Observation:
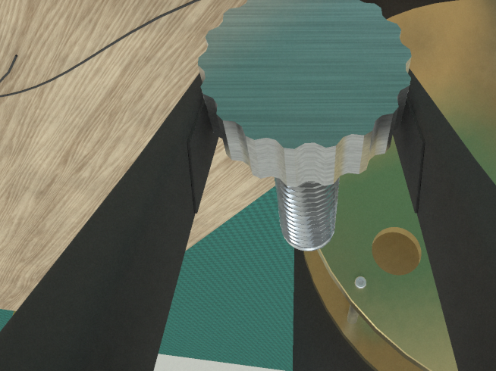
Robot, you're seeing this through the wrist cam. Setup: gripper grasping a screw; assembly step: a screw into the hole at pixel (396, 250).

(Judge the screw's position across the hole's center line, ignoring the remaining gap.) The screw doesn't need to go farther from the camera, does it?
Yes, it does.
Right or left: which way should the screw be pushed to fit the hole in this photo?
It should be pushed to the right.
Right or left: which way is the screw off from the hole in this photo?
It's off to the left.
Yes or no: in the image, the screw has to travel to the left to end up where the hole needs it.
No
